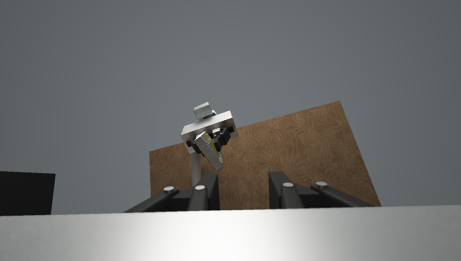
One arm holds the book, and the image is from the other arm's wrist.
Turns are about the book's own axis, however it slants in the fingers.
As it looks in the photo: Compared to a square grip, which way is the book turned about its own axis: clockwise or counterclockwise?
counterclockwise
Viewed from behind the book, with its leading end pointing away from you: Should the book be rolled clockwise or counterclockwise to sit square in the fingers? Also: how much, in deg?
counterclockwise, 17°
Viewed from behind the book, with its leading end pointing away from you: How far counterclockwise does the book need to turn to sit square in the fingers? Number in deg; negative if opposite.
17
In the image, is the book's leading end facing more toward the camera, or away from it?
toward
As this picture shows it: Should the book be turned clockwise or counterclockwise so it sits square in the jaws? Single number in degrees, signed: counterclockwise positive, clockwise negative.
-17
